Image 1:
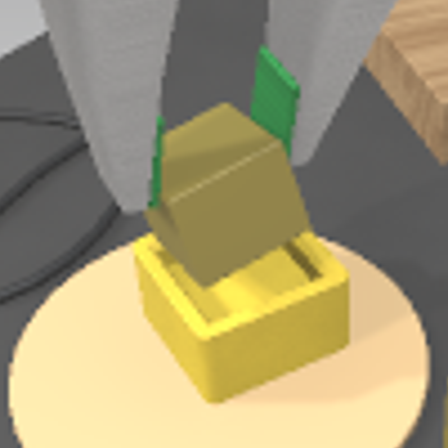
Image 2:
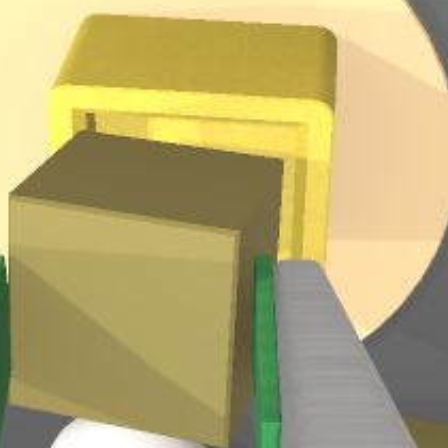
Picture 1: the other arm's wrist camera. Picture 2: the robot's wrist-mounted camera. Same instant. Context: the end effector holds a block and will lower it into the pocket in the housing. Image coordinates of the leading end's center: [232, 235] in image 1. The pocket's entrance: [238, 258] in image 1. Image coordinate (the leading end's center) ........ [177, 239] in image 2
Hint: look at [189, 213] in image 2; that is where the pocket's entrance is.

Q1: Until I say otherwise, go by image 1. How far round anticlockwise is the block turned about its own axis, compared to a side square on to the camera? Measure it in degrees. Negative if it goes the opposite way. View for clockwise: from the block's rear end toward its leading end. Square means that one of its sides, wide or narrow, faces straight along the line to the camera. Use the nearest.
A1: +14.3

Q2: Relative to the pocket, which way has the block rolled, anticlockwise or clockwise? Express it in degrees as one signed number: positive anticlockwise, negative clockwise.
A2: 0.0

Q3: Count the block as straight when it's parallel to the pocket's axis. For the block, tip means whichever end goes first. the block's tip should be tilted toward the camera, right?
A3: no

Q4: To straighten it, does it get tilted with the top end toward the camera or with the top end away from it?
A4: Top toward

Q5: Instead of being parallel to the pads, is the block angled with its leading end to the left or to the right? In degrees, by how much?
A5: 15.6° right

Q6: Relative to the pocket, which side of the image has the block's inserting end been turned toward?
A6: Right

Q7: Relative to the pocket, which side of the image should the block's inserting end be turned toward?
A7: Left
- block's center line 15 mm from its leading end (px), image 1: [212, 184]
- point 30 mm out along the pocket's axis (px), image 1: [229, 158]
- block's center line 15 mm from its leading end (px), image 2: [143, 287]
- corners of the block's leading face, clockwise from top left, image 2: [85, 132], [281, 160], [268, 346], [82, 312]
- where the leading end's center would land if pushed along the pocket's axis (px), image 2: [183, 210]
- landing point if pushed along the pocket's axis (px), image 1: [234, 258]
